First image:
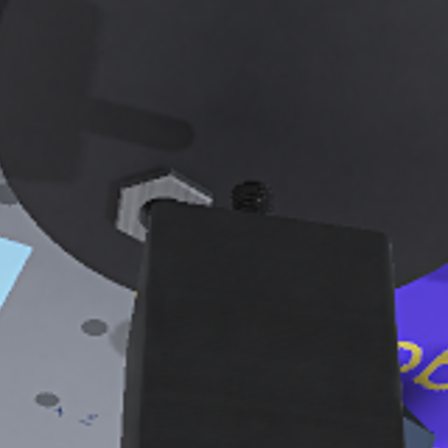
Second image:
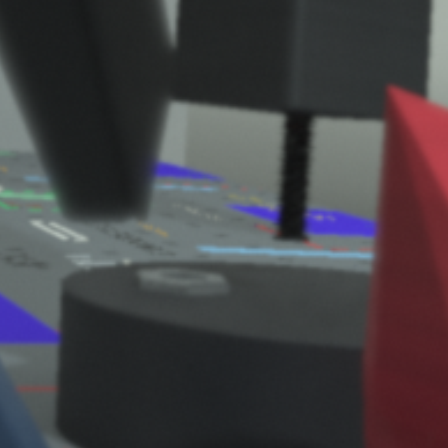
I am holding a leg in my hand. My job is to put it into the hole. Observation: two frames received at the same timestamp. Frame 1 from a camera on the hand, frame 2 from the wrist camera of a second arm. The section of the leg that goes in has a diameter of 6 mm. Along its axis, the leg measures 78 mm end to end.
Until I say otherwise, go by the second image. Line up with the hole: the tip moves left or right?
Left
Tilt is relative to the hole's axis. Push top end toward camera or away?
toward
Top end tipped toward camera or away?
away
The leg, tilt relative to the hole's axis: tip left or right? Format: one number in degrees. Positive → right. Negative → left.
+1
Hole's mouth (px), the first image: [163, 215]
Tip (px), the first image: [251, 195]
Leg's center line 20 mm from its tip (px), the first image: [251, 305]
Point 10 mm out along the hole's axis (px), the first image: [164, 267]
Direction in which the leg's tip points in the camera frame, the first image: [0.00, -0.81, 0.59]
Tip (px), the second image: [290, 240]
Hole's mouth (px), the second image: [182, 276]
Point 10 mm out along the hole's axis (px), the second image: [186, 209]
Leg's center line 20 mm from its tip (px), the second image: [299, 107]
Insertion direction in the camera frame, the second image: [-0.10, 0.97, 0.21]
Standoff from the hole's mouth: 6.7 mm
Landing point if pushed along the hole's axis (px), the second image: [287, 285]
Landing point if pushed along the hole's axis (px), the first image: [249, 161]
